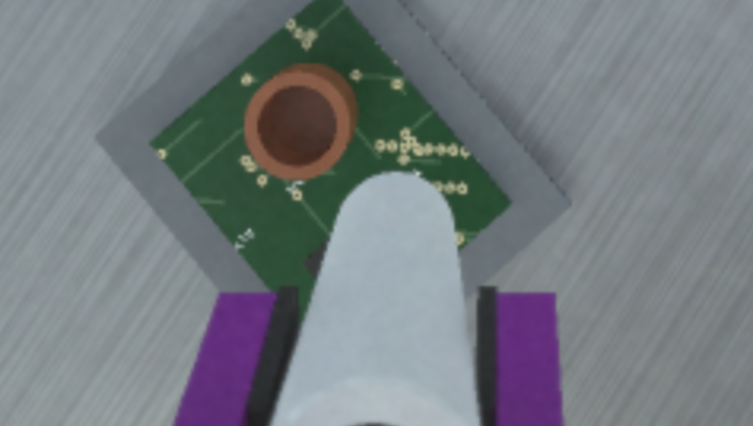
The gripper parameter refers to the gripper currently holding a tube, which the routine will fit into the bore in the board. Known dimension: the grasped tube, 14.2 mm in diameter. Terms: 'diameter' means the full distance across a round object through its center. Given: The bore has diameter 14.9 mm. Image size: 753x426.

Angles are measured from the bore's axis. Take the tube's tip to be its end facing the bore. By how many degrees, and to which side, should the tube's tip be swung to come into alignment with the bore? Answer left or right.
3.8 degrees, right
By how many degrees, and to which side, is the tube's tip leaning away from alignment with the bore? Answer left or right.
3.8 degrees, left
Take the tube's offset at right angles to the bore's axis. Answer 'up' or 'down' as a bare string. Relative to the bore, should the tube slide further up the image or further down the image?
down
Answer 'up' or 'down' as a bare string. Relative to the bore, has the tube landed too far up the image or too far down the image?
up
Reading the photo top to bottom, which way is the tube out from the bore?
Toward the top
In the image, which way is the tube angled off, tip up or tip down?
Tip down
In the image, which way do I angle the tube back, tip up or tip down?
Tip up
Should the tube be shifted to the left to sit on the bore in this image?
Yes
